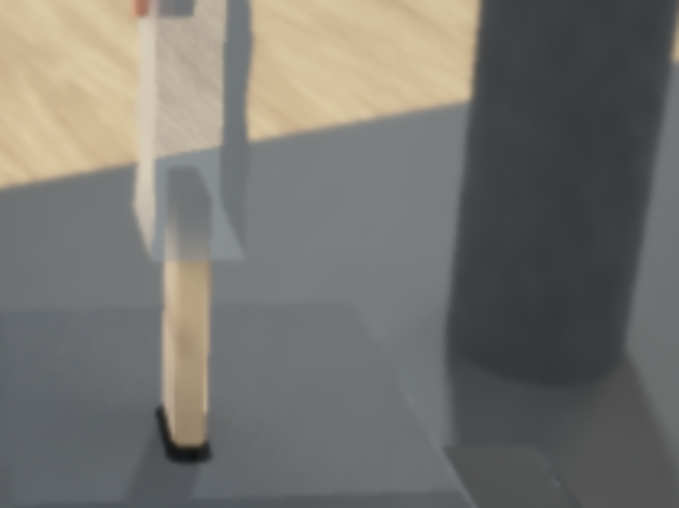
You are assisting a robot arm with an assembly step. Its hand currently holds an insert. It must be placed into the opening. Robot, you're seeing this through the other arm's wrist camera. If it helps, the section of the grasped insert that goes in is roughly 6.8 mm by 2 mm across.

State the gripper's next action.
It's lined up and straight, so guide it straight in.

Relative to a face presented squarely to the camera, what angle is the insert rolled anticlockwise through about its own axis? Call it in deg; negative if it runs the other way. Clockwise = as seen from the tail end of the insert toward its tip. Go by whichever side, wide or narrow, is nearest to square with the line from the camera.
8.2

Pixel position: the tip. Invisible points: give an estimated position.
[183, 419]

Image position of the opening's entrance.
[182, 432]

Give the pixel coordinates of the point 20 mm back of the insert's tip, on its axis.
[190, 117]

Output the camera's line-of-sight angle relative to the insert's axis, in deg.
62.2 degrees

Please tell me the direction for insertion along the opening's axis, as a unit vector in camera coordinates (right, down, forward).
[0.00, 0.96, 0.29]

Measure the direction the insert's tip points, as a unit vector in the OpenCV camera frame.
[0.00, 0.96, 0.29]

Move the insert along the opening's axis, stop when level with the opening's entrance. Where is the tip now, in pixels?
[182, 432]

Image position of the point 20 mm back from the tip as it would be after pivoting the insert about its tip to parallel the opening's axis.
[190, 117]
